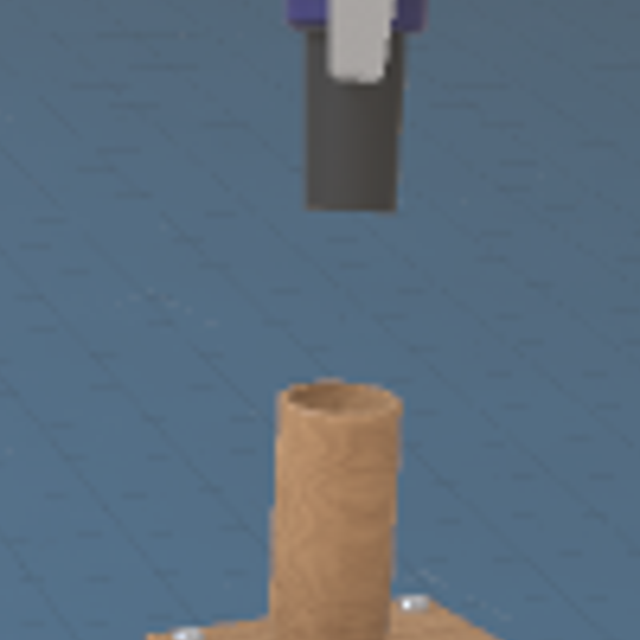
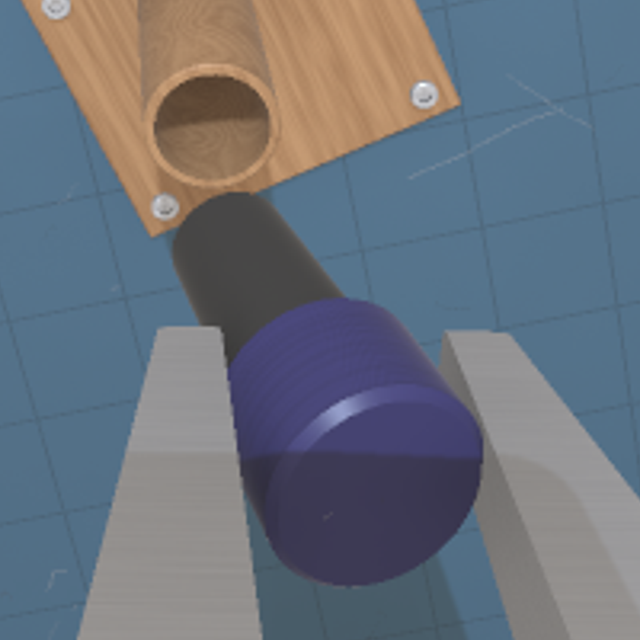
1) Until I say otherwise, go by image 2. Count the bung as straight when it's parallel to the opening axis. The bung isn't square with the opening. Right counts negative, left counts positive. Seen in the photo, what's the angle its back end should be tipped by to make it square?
14°
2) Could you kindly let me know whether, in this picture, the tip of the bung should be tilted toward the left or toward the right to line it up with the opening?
The tip should be tilted toward the right.
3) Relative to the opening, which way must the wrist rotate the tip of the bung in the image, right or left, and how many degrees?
Right, 14 degrees
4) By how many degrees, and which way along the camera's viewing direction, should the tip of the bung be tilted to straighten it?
2° away from the camera
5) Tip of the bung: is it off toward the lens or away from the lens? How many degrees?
Toward the lens, 2°
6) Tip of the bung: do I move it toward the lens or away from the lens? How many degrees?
Away from the lens, 2°
